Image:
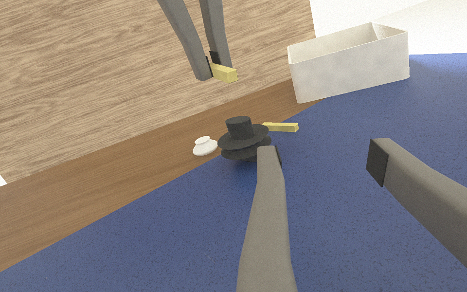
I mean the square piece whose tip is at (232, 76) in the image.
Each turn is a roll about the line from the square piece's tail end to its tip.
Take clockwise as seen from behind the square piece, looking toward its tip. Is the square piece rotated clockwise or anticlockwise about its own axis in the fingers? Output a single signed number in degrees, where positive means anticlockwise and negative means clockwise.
5.1
